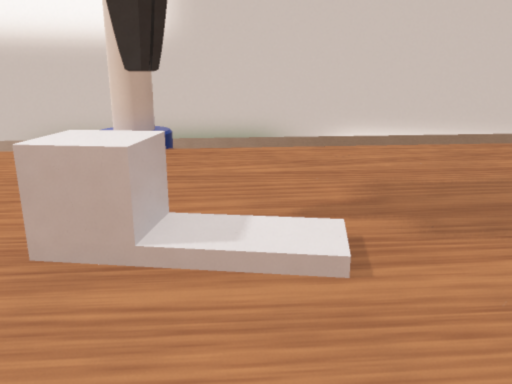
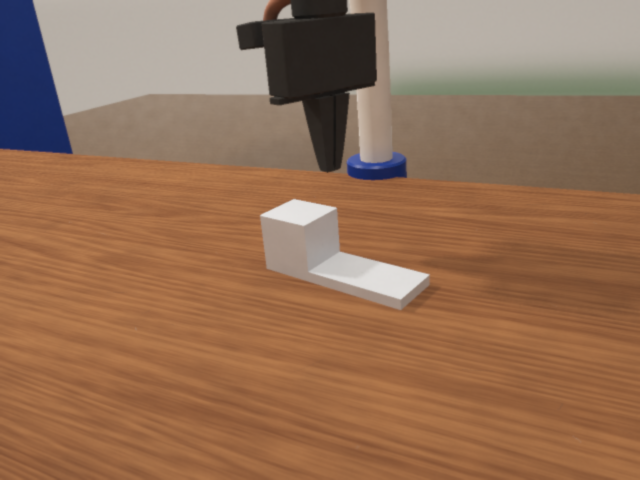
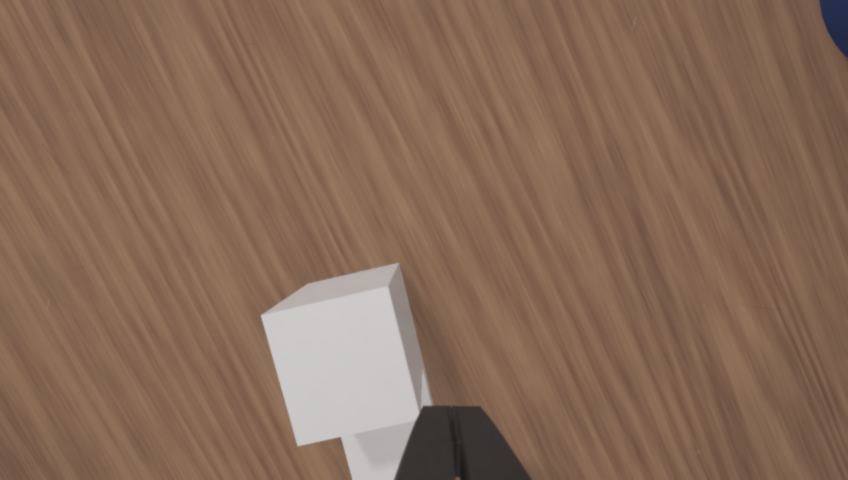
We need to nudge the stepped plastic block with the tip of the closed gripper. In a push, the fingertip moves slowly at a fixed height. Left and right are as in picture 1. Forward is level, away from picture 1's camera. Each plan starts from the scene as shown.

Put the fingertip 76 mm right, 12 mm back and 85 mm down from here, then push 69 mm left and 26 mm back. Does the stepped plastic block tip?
No.

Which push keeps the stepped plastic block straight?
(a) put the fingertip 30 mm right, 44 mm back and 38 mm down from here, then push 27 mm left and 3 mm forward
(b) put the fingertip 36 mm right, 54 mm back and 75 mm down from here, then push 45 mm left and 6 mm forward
(a)

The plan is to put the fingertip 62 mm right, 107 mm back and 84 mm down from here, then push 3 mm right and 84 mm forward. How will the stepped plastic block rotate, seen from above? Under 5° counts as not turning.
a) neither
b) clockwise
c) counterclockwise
c

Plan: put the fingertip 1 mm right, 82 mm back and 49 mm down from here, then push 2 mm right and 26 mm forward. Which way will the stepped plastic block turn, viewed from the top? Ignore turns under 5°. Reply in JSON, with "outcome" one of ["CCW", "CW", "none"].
{"outcome": "none"}

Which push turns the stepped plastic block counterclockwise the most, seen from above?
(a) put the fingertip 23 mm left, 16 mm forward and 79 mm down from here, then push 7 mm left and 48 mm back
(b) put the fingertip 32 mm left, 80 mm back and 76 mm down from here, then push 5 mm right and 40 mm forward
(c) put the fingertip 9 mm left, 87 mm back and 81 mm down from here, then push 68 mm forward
(a)

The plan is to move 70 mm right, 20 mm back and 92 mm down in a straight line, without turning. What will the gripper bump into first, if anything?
The stepped plastic block

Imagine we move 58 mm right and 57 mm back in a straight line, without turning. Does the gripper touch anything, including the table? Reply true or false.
false

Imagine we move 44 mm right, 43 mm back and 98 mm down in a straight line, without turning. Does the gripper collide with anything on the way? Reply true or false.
true

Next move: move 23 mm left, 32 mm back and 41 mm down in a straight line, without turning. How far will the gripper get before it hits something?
About 45 mm

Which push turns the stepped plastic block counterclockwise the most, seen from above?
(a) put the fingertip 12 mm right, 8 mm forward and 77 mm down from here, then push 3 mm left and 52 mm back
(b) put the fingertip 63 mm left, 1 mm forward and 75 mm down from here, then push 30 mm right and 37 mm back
(b)
